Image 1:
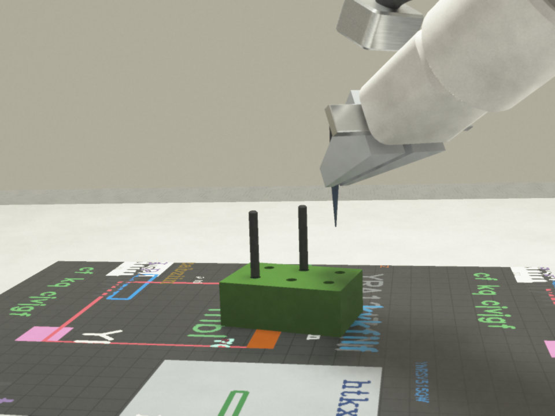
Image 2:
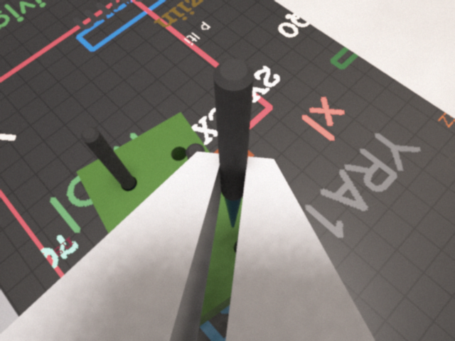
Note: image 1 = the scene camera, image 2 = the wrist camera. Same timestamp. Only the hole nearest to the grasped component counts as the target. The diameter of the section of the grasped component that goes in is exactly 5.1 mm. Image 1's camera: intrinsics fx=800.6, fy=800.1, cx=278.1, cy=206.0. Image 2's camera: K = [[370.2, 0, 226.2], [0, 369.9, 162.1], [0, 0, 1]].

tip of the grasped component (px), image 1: (335, 227)
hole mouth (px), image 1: (339, 272)
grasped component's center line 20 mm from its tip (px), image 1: (335, 196)
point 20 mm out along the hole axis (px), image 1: (339, 242)
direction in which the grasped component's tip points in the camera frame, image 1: [0.03, 0.99, 0.12]
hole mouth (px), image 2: (242, 247)
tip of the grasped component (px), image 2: (232, 226)
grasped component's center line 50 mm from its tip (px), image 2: (233, 145)
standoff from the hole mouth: 31 mm
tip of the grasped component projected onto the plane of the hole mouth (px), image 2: (235, 247)
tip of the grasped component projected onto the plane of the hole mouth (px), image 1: (336, 273)
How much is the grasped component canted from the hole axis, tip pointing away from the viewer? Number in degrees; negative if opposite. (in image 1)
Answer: -4
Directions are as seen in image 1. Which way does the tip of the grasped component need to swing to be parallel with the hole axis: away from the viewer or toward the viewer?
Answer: away
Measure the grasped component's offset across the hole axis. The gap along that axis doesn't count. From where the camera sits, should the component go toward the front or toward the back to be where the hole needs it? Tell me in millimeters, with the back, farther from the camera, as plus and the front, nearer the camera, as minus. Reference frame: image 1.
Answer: +1 mm
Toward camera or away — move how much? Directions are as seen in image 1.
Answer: 1 mm away from the camera.
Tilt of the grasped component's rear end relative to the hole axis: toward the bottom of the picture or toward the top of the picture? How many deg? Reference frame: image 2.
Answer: up, 3°
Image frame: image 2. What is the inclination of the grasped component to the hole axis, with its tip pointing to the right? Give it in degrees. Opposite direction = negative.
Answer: -2
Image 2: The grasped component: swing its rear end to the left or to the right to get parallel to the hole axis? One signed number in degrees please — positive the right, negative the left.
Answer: -2
